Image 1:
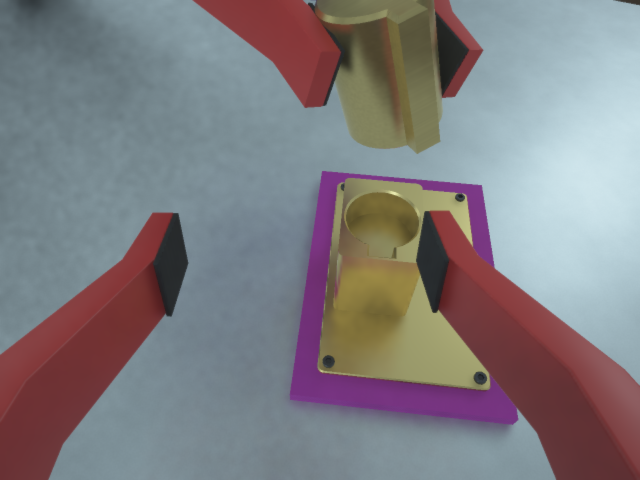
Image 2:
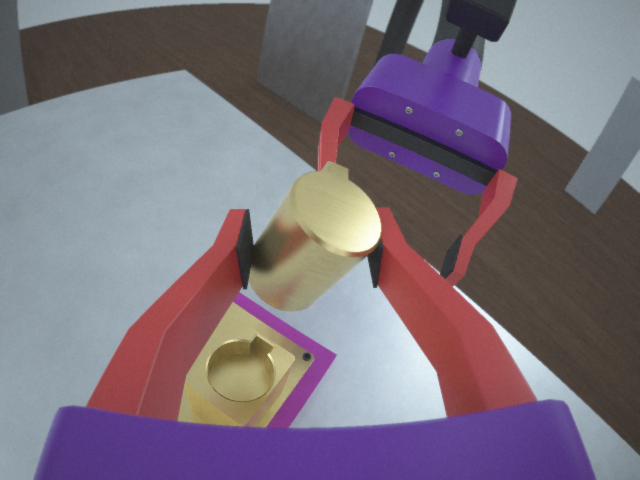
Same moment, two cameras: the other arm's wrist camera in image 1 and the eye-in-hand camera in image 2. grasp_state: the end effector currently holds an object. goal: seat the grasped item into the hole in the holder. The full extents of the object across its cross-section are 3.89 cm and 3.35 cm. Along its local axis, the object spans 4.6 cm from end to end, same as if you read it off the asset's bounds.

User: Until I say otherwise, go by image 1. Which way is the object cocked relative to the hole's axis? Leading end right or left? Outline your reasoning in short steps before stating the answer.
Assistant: Leading end at [394, 119]
30 mm back along its center line: [379, 39]
If it were straight, that would be at [409, 37]
The difference has a component of 28.5 px left
At about 3.3 px/mm, that's 28.5 / 3.3 = 8.6 mm
Its upper end leans asin(8.6 / 30) = 17° that way, so its leading end points right
=> right

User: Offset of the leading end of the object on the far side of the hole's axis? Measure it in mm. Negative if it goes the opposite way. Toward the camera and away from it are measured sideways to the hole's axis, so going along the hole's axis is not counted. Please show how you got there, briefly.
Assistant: Image 1: leading end at [394, 119], hole at [382, 217]
Image 2: leading end at [284, 274], hole at [240, 369]
Let g be the gap along the axis, d the offset away from image 1's camera, and s the offset to the right in image 1
s ≈ -3.0 mm
In image 1 it looks 34.9 mm out along the axis: 0.66 g + 0.75 d + 0.01 s = 34.9
In image 2 it looks 40.0 mm out along the axis: 0.41 g - 0.72 d + 0.56 s = 40.0
Solving: g = 72.1 mm, d = -16.8 mm
=> -16.8

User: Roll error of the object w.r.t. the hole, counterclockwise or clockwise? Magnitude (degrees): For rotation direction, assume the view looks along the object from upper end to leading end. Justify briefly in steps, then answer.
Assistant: Across its leading end, its midline runs from [356, 139] to [431, 99]
Matched to the hole, that would run from [351, 125] to [439, 112]
So it's rolled about 31° counterclockwise
=> counterclockwise, 31°

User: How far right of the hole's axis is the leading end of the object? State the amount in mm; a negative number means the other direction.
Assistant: -3.0
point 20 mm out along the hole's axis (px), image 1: [388, 189]
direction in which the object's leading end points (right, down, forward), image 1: [0.27, 0.61, 0.75]
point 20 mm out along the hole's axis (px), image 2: [242, 353]
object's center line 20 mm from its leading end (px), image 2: [305, 249]
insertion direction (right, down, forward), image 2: [-0.23, 0.71, 0.67]
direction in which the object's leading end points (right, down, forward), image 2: [-0.47, 0.54, 0.70]
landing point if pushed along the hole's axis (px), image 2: [265, 353]
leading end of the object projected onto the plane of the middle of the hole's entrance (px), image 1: [371, 242]
